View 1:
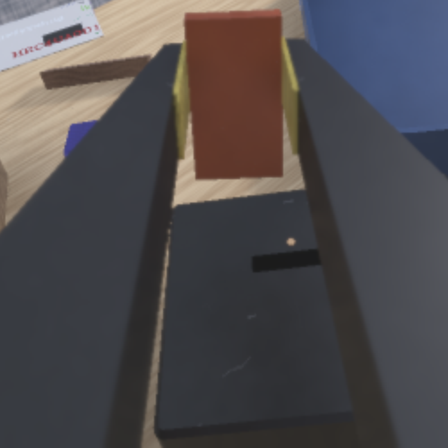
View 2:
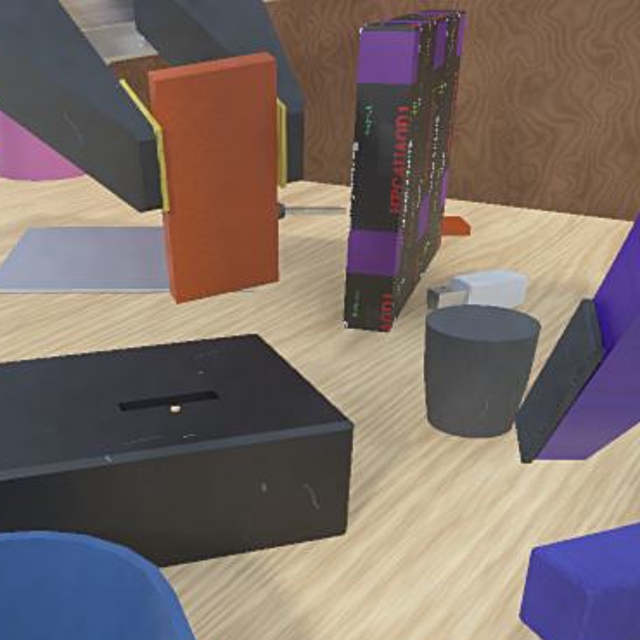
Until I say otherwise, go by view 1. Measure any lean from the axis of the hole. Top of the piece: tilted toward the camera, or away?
Away

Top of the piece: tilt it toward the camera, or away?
Toward

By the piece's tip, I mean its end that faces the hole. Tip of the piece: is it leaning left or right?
Left.

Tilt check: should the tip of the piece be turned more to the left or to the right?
right

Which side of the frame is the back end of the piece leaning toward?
Right

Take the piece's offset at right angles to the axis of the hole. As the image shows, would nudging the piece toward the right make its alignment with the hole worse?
No

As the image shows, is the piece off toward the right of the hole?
No

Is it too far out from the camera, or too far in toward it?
Too far out from the camera, 9.0 mm.

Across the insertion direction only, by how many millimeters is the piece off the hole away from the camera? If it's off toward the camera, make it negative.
+9.0 mm
